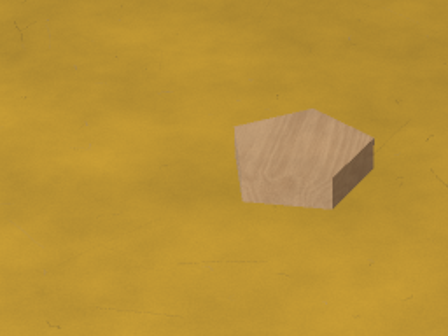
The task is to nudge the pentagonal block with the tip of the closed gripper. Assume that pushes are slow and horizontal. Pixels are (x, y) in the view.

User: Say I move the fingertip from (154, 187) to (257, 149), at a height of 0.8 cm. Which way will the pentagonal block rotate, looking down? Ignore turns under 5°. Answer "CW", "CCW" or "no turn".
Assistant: CW

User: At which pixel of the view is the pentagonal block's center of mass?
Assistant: (299, 158)

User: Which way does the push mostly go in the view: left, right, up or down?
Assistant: right
